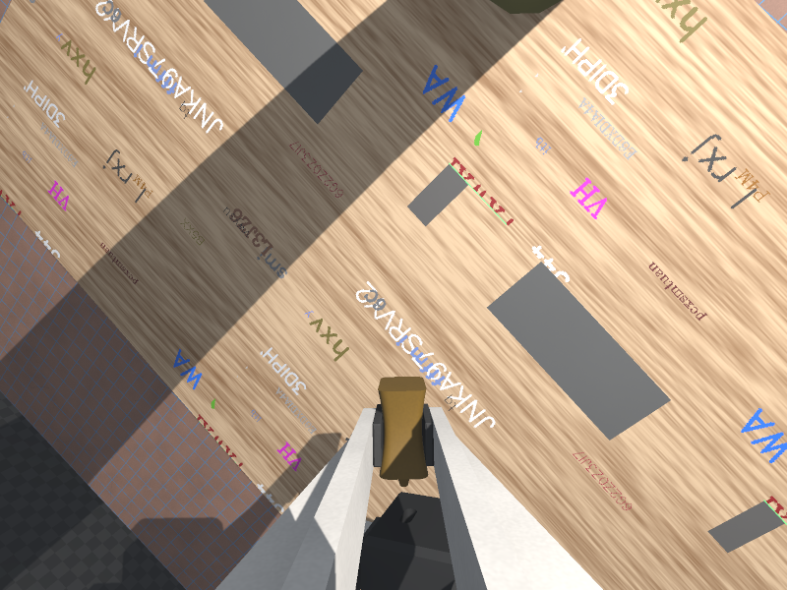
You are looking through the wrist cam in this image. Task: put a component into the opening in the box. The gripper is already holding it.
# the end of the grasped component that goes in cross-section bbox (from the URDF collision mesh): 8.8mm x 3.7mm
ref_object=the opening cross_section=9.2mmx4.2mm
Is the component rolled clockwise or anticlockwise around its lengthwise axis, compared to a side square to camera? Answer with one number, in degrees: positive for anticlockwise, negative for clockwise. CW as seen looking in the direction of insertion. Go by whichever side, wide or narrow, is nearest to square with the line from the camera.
0.0

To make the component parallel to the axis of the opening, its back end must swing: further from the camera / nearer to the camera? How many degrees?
0.0°

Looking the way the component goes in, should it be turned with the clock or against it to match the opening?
With it

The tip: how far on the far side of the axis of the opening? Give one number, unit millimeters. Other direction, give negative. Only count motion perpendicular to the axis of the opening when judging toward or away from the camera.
-1.6

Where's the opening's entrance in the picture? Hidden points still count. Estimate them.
[408, 515]

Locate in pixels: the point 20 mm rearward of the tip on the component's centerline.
[402, 421]

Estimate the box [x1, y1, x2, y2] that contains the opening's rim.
[399, 508, 416, 523]

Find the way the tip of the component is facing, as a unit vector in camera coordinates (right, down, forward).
[0.02, 1.00, -0.03]

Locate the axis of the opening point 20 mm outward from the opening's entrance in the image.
[407, 455]
